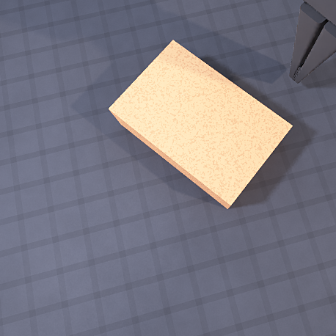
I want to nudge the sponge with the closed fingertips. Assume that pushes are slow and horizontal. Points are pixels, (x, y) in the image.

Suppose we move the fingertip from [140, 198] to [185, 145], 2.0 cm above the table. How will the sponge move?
It slides along with almost no turn.
